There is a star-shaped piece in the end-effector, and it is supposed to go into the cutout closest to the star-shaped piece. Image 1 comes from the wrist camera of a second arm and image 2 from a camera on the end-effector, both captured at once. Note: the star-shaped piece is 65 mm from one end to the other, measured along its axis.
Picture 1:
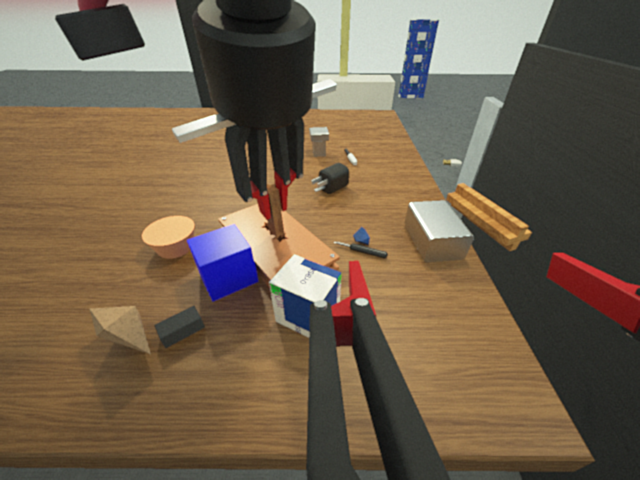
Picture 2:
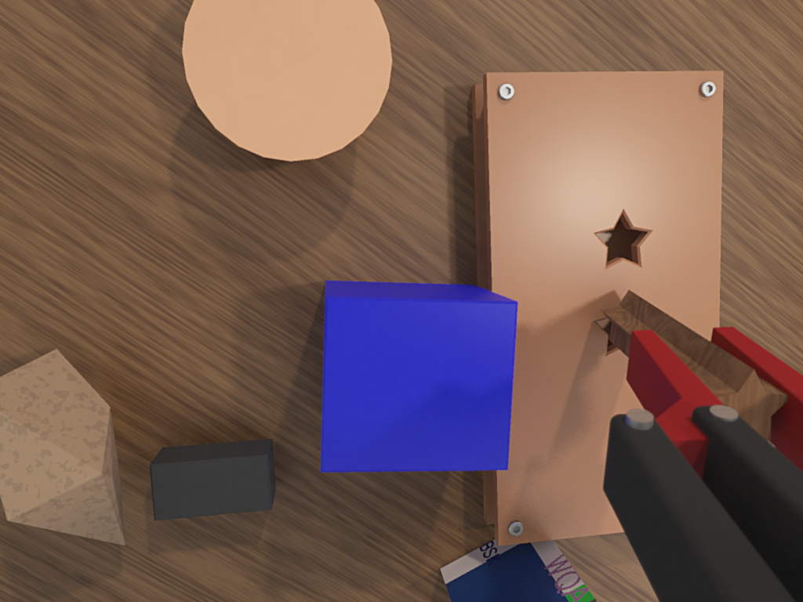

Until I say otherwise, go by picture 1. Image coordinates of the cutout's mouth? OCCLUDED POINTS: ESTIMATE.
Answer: (280, 237)

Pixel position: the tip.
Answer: (277, 232)

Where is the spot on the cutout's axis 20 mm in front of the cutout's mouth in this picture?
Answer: (278, 222)

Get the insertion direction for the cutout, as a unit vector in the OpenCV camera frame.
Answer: [-0.01, 0.77, 0.64]

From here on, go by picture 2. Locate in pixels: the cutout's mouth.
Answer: (623, 329)

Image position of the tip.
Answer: (627, 317)

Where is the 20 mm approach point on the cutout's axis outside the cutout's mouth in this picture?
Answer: (657, 340)

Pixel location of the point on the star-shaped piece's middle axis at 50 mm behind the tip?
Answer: (711, 381)

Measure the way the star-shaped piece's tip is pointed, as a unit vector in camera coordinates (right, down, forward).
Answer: [-0.03, -0.25, 0.97]

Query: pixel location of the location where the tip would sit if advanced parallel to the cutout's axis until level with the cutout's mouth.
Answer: (621, 315)

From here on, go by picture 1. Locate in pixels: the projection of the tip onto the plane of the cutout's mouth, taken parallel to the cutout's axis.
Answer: (277, 235)

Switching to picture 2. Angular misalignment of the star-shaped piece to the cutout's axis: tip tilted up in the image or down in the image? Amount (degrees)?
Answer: up, 10 deg

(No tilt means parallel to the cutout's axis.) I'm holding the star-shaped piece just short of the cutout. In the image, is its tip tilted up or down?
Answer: Up

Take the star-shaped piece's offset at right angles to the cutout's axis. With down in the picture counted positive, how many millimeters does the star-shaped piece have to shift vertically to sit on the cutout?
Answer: 4 mm

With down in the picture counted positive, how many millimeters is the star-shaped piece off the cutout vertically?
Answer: -4 mm

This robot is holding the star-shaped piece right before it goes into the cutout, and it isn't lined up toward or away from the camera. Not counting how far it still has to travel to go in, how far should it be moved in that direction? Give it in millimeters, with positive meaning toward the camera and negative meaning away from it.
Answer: -2 mm

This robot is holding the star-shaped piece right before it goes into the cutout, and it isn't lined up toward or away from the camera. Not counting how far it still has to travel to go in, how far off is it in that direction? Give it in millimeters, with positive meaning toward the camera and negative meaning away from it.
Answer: +2 mm

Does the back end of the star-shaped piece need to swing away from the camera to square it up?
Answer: Yes

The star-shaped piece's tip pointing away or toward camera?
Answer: away

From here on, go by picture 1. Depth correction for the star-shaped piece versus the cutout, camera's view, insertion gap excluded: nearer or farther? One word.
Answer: nearer
